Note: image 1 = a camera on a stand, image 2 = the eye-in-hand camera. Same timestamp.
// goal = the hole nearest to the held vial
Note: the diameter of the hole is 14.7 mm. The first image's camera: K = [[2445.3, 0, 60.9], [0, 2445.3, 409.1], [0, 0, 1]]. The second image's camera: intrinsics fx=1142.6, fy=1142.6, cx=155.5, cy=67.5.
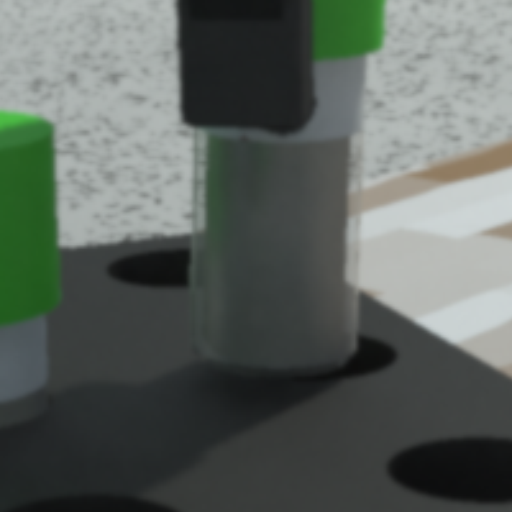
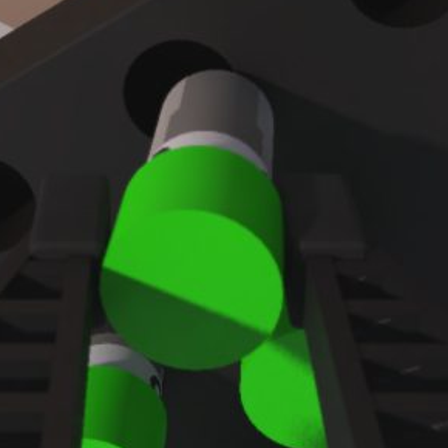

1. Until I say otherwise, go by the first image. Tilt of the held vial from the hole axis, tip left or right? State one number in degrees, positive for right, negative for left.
-2
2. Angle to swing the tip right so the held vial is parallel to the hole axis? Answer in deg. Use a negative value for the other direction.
2
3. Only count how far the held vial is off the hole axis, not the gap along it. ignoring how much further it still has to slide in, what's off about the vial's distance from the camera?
it's too close
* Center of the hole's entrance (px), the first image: [312, 355]
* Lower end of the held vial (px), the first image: [272, 355]
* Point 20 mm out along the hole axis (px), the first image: [311, 127]
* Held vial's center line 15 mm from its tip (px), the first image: [277, 182]
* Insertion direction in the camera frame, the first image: [0.03, 0.95, 0.32]
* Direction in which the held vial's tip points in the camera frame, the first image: [0.00, 0.95, 0.31]
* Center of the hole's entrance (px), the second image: [181, 94]
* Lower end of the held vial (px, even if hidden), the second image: [217, 119]
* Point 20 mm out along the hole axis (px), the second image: [167, 166]
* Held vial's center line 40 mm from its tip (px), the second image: [191, 287]
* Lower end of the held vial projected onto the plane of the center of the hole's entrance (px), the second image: [217, 115]
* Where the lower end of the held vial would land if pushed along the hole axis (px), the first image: [272, 369]
